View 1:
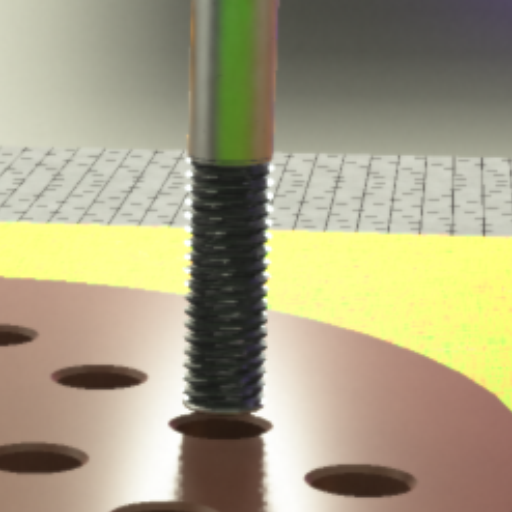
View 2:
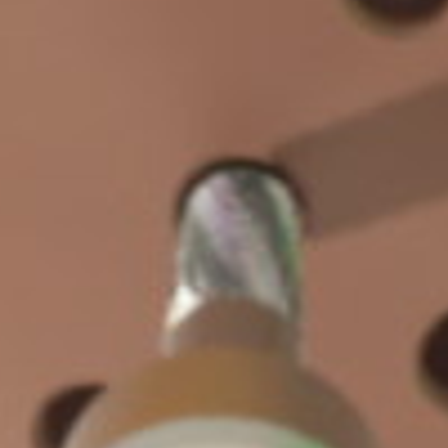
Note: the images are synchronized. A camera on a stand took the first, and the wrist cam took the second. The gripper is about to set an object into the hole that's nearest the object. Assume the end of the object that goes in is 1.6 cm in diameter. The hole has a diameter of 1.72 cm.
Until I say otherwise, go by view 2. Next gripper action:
It's lined up and straight, so slide it straight in.
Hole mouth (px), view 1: [220, 424]
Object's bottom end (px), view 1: [223, 405]
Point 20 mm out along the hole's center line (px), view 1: [223, 321]
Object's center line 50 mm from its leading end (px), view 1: [230, 141]
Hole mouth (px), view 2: [242, 217]
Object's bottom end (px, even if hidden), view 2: [241, 222]
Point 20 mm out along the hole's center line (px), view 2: [239, 266]
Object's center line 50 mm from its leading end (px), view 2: [232, 368]
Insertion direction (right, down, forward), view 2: [-0.01, -0.40, 0.92]
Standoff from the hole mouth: 3.8 mm
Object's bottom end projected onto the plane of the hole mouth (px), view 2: [242, 214]
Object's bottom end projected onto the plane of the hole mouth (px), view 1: [222, 425]
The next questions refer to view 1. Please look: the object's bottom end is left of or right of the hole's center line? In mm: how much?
Right, 0.4 mm
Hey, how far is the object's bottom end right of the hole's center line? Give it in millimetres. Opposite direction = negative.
0.4
